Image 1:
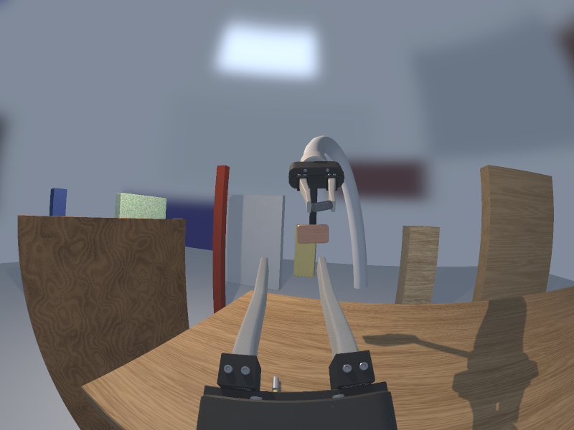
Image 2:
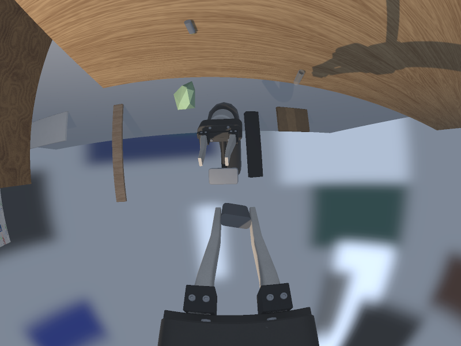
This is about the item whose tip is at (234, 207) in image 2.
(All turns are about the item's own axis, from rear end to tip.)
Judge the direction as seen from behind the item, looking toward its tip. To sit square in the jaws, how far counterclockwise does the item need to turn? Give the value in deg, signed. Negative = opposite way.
10
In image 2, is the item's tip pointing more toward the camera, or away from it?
away
